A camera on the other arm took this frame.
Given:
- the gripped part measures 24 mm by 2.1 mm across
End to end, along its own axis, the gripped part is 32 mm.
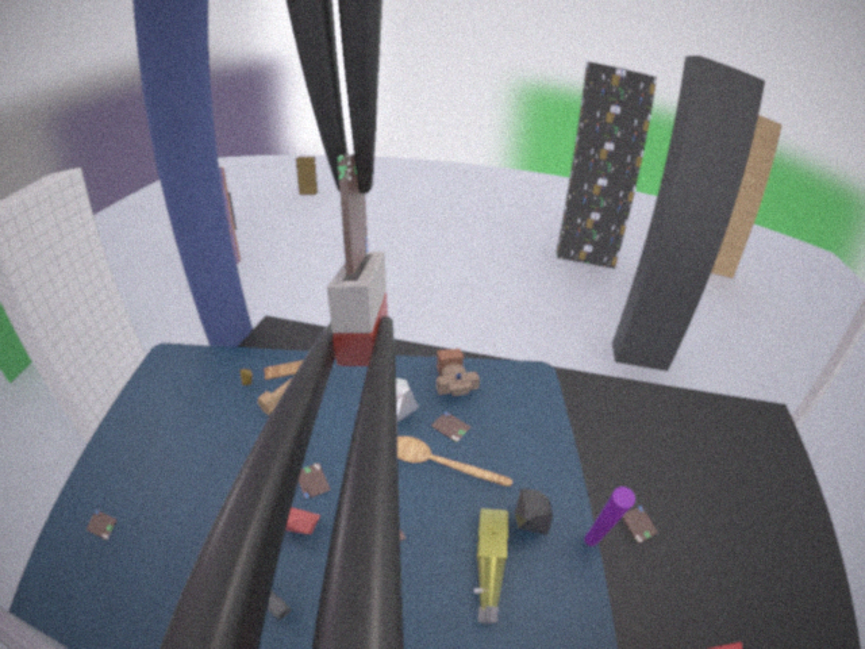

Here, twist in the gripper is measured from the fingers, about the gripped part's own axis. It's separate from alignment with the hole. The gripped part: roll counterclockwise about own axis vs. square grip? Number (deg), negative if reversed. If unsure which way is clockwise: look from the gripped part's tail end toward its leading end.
0.0
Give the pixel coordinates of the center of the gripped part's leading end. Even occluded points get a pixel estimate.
(358, 261)
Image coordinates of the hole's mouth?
(358, 266)
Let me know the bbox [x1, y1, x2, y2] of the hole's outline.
[341, 253, 373, 281]
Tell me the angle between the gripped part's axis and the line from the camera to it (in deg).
73.5
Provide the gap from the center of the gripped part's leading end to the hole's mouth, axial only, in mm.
1.3
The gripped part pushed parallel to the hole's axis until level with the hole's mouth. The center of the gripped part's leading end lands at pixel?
(358, 266)
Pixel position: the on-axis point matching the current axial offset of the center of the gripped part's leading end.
(358, 261)
